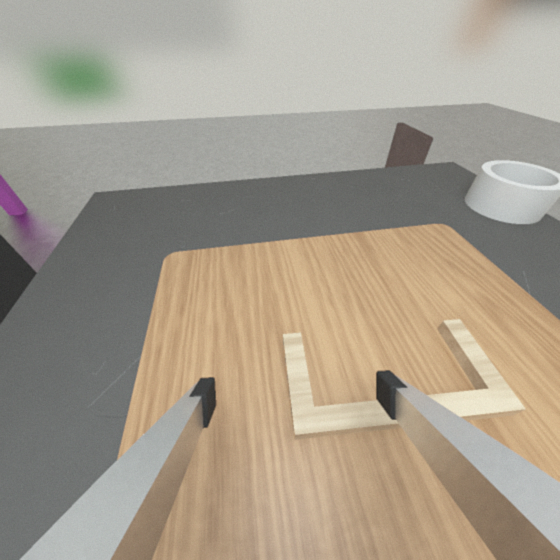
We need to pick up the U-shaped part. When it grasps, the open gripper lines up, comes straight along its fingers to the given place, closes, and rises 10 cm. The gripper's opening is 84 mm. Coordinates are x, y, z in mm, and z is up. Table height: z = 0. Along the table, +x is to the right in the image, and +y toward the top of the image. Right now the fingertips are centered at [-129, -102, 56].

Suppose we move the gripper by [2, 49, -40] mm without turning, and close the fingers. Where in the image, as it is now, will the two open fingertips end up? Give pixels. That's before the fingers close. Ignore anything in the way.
[239, 347] and [347, 343]

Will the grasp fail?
No.
